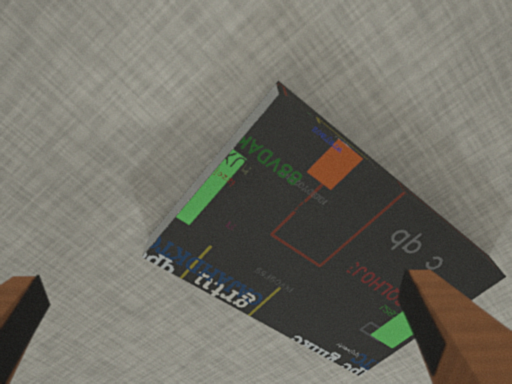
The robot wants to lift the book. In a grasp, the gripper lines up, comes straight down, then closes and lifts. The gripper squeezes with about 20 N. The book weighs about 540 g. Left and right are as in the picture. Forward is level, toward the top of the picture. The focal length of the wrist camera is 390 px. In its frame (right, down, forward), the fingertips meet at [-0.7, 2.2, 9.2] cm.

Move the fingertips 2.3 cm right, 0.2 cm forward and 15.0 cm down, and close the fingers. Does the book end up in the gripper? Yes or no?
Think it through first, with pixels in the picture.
Open fingertips: [203, 94] and [351, 92]
Their height above the table: 0.6 cm
Way in: clear.
The fingers overlap it by 1.7 cm from their tips.
They meet a corner or a slope.
That's too steep for friction to hold.
Answer: No

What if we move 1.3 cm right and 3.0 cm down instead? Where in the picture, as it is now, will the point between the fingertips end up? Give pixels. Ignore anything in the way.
[270, 215]

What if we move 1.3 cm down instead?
[226, 249]

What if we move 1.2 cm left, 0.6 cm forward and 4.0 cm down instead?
[191, 182]
